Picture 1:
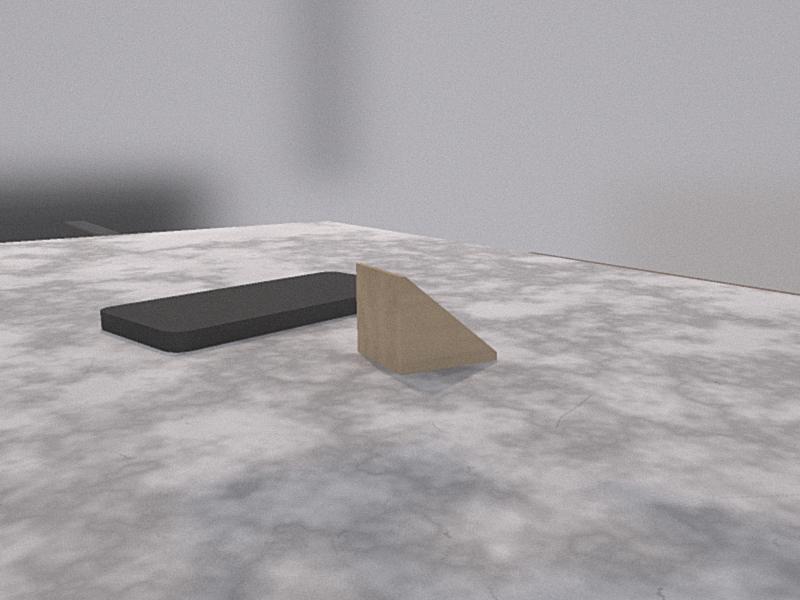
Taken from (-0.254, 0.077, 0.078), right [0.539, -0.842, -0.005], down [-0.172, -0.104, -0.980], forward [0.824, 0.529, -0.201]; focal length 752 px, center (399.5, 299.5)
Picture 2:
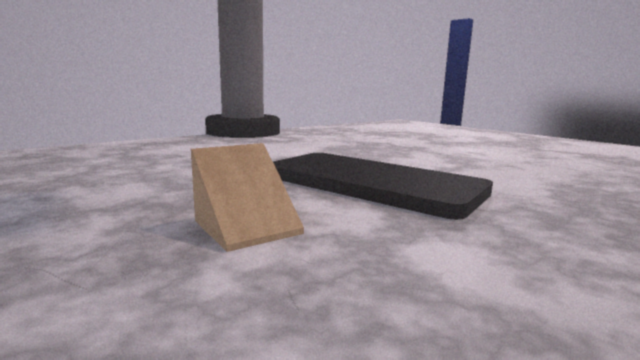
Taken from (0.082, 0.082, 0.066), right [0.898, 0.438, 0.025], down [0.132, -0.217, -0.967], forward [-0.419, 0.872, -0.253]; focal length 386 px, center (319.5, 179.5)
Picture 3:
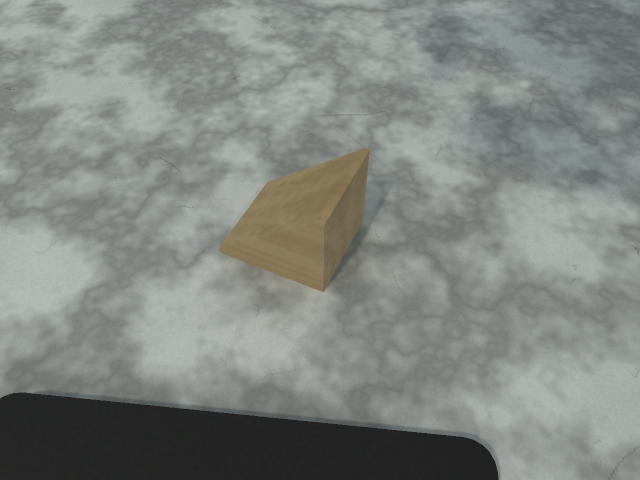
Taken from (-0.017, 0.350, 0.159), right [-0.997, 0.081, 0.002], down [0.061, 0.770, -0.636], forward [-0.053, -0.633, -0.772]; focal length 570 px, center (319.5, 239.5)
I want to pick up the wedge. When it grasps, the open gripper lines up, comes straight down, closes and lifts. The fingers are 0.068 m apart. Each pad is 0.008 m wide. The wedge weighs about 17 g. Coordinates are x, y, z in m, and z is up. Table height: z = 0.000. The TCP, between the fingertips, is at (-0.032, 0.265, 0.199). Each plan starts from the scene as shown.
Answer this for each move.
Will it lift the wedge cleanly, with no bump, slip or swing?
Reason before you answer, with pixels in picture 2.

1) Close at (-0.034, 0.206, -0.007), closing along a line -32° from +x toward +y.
Open fingertips: (186, 220) and (230, 276)
Their height above the table: -0.007 m
Way in: a finger hits the table at (241, 259).
Answer: No

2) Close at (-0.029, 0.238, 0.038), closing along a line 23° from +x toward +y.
Open fingertips: (186, 135) and (323, 140)
Their height above the table: 0.038 m
Way in: clear.
Between the pads: nothing. They close 0.003 m short of it.
Answer: No
